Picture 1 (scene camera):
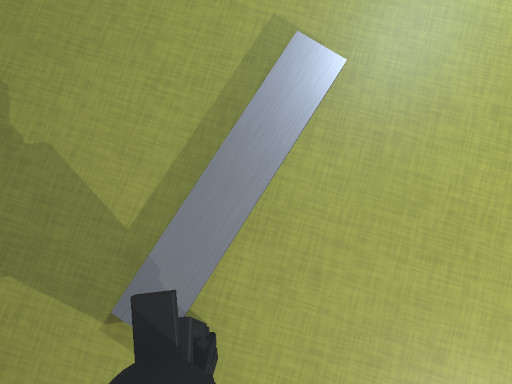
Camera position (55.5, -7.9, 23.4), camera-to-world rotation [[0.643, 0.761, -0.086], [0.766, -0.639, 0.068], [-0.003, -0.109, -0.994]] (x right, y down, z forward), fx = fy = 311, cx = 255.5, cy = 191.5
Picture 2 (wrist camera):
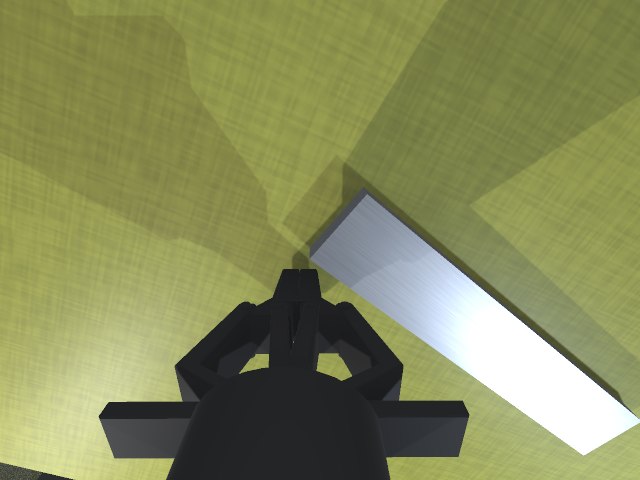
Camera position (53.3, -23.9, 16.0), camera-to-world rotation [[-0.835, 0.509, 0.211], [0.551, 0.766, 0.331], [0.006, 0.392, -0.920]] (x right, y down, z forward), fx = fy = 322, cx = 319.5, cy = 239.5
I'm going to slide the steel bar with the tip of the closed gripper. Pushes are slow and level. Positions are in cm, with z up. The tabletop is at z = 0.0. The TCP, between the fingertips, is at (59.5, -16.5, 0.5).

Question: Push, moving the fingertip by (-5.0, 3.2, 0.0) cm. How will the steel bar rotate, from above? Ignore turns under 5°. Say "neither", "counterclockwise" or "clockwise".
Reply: clockwise
